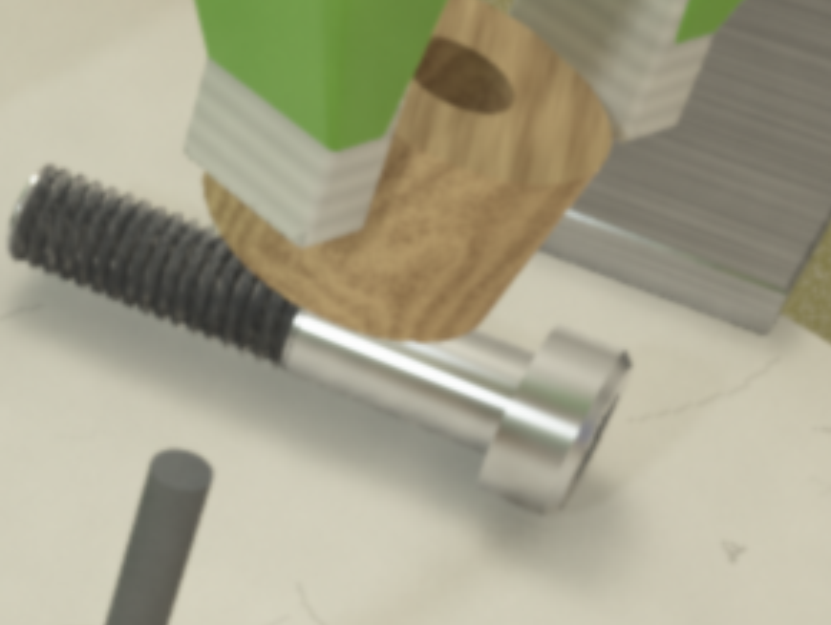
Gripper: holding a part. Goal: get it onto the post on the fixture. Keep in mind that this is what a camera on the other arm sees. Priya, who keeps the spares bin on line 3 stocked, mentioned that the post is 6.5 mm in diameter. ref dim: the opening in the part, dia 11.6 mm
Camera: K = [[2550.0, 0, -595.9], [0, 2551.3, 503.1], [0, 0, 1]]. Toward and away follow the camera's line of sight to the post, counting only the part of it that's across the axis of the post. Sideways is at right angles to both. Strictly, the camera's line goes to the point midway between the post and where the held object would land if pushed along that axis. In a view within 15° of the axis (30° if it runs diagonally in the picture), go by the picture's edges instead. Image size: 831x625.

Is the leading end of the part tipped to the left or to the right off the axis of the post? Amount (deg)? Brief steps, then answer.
Leading end at (346, 235)
20 mm back along its center line: (452, 80)
If it were straight, that would be at (401, 65)
The difference has a component of 53.2 px to the right
At about 11.15 px/mm, that's 53.2 / 11.15 = 4.8 mm
Its top leans asin(4.8 / 20) = 14° that way, so its leading end points to the left
Answer: Left, 14°
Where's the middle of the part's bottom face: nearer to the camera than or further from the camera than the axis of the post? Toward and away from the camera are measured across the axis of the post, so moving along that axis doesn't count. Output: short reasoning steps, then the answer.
Leading end at (346, 235), post at (181, 469)
Gap along the axis ≈ 23.9 mm
Pushed straight on, it lands at (287, 415)
Its miss has a component of 79.6 px further from the camera
Scale that way ≈ 5.97 px/mm
Offset = 79.6 / 5.97 = 13.3 mm
Answer: Further
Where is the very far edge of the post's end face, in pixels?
(188, 450)
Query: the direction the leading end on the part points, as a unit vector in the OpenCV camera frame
[-0.24, 0.66, 0.71]
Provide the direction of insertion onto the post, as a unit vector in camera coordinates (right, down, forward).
[-0.01, 0.73, 0.68]
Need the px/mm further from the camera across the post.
6.2
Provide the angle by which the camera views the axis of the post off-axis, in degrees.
50°
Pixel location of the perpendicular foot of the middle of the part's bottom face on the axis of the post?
(235, 287)
